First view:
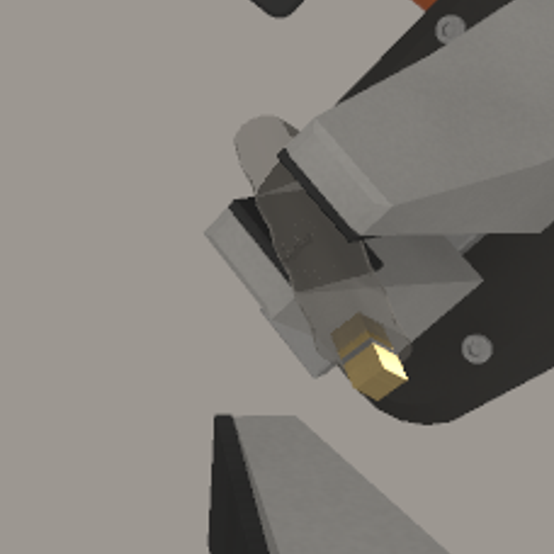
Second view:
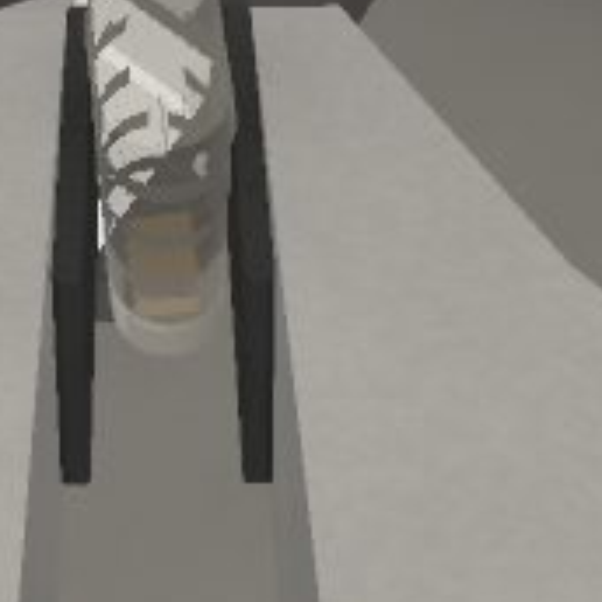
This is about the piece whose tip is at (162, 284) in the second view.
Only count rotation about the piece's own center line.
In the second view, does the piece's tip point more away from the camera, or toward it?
away
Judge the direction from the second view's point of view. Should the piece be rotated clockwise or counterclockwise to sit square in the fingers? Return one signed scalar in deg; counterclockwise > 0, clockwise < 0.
-6
